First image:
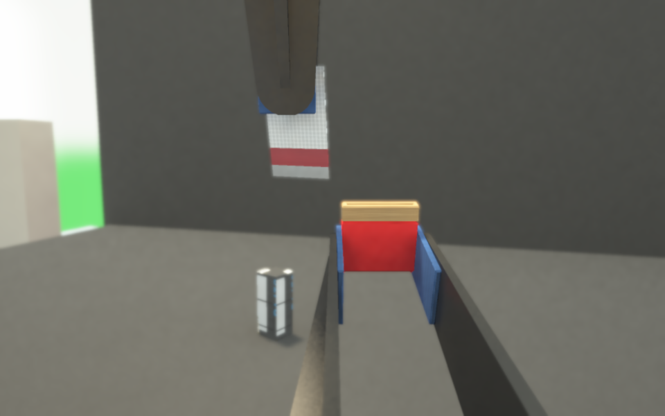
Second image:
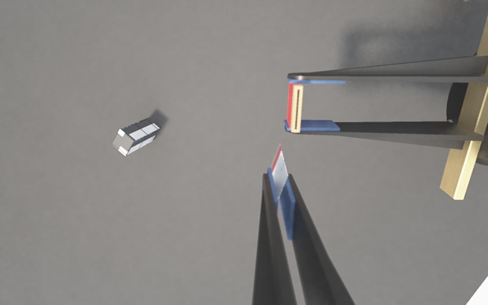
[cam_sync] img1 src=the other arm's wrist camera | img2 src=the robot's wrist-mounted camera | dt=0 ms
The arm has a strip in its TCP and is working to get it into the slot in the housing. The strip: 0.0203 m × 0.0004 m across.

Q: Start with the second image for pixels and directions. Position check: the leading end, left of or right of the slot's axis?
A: Left
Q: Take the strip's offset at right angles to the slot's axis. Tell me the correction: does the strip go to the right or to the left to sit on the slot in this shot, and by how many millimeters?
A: To the right, 20 millimeters
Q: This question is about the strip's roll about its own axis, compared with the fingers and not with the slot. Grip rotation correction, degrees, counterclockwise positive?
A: +16.6°
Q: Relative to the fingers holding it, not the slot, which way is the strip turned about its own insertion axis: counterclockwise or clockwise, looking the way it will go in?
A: Clockwise
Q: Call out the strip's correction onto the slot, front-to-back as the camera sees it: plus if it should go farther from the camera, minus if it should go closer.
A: -20 mm
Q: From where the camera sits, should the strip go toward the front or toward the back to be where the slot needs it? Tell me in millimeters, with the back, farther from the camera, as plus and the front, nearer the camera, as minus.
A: -20 mm
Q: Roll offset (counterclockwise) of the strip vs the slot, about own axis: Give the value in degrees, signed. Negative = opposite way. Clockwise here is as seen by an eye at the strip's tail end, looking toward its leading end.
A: -16.7
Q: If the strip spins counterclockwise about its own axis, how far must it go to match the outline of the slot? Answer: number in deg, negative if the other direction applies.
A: 16.7
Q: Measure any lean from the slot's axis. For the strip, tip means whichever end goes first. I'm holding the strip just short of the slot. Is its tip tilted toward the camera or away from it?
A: Toward the camera.
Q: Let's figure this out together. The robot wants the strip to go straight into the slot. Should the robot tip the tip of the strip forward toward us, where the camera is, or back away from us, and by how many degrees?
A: Back away from us, 2.6 degrees.
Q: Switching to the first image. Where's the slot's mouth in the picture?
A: (380, 203)
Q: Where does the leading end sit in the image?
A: (300, 177)
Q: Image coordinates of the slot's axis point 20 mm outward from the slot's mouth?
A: (383, 141)
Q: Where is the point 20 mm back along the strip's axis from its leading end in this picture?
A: (296, 117)
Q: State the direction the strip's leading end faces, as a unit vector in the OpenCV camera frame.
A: [0.04, 0.93, 0.37]
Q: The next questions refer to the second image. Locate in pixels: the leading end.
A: (273, 160)
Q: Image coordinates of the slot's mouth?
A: (297, 110)
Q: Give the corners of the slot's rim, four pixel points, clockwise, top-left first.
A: (297, 89), (300, 89), (297, 129), (294, 129)
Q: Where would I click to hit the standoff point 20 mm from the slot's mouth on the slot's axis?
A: (303, 120)
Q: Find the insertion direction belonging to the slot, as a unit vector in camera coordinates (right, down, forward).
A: [0.03, -0.36, 0.93]
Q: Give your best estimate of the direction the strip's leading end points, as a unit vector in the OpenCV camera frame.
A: [0.02, -0.41, 0.91]
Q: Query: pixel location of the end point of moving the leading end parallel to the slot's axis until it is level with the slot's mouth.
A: (272, 156)
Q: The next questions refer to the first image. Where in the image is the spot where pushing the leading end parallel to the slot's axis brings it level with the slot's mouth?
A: (301, 191)
